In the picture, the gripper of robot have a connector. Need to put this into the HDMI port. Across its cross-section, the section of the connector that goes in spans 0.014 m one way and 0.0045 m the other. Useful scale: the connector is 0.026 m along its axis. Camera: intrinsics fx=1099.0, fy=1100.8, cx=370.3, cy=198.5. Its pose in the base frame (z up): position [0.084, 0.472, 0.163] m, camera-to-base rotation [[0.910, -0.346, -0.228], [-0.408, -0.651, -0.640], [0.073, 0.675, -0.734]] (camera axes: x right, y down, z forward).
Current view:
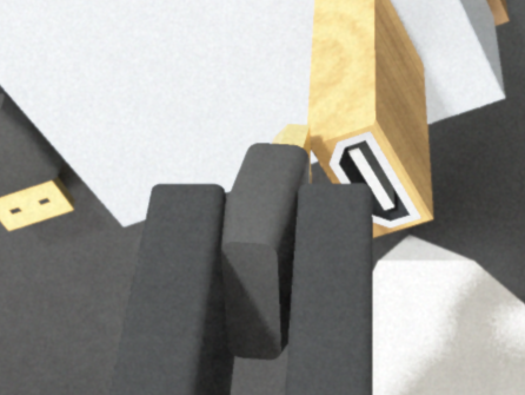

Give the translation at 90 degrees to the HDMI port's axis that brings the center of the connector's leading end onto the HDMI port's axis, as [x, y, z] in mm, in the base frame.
[7.4, -7.1, 0.6]
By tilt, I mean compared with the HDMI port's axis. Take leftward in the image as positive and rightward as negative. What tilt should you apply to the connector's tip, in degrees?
6.6°
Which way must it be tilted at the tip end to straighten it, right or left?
left
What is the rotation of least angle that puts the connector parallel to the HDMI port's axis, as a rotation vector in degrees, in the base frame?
[14, 1, 1]
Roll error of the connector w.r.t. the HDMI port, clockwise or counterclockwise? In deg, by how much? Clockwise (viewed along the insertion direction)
24.1° clockwise
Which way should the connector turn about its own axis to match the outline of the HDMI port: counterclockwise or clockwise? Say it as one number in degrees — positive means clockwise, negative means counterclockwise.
-24.1
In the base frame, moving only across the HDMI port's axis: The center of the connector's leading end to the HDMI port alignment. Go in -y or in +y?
-y
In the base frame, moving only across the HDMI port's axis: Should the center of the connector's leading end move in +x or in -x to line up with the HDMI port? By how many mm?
7.4 mm +x
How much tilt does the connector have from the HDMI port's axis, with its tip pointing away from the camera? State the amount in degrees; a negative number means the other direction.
+12.2
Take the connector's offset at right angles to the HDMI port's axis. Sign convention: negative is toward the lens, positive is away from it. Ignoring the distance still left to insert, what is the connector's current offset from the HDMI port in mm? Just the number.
-3.0
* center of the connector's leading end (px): (293, 173)
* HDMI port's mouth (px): (371, 184)
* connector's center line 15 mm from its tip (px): (271, 241)
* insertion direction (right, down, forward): [0.00, -0.70, 0.71]
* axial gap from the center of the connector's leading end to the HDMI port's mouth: 1.6 mm
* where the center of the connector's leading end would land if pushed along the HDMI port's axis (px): (293, 164)
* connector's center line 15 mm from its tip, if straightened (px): (287, 263)
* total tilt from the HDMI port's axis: 13.8°
